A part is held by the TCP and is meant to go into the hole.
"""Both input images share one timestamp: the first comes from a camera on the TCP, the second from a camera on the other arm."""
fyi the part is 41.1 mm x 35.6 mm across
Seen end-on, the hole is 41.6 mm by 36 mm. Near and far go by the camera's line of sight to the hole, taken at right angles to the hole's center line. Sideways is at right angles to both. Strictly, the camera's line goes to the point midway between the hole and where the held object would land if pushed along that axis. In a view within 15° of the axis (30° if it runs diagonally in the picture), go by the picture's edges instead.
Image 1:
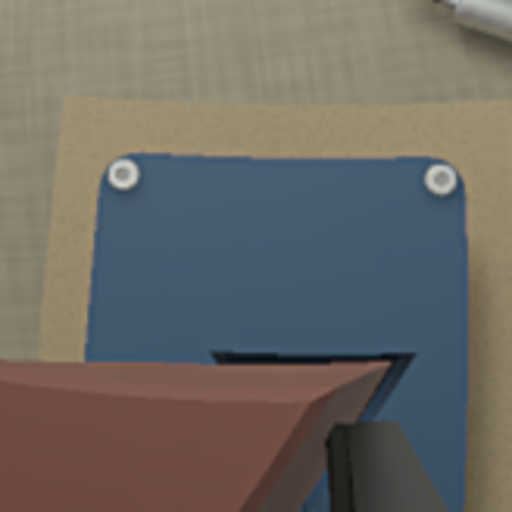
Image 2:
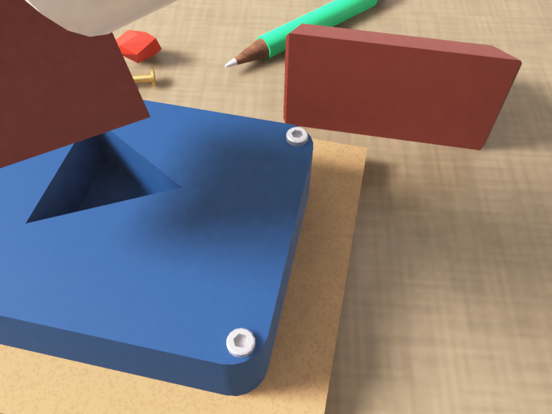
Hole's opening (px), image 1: (311, 409)
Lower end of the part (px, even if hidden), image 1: (267, 430)
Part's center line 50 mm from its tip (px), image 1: (179, 469)
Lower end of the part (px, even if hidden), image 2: (54, 111)
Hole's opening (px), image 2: (100, 172)
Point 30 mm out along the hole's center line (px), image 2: (69, 90)
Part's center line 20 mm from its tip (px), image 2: (10, 48)
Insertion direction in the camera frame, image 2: [-0.02, 0.60, 0.80]
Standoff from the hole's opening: 29.7 mm
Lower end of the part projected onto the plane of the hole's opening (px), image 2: (88, 191)
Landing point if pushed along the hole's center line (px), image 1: (274, 406)
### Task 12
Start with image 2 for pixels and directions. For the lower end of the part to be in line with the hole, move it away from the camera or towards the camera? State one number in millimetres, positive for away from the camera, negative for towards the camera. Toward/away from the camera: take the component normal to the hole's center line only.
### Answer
5.4
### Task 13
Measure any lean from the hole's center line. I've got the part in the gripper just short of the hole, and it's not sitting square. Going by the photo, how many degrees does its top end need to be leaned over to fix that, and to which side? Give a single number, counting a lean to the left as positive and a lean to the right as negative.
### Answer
-8.5°
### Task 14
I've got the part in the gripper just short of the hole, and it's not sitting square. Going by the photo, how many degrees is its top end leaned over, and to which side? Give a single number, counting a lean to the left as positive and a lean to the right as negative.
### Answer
8.5°
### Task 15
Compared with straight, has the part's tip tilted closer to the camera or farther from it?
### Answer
Farther from the camera.
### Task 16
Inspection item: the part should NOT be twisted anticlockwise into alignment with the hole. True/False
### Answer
True
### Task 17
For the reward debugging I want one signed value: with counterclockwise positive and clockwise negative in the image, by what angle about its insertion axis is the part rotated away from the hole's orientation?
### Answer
2.6°
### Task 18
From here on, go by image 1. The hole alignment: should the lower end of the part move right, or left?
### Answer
Right
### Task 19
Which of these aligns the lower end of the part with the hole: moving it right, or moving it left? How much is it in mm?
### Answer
Right, 7.3 mm
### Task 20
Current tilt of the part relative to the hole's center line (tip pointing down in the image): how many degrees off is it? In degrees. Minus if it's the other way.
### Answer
4.1
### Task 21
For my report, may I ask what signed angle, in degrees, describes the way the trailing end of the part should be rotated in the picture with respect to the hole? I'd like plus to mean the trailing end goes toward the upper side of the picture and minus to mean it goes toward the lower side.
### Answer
-4.1°
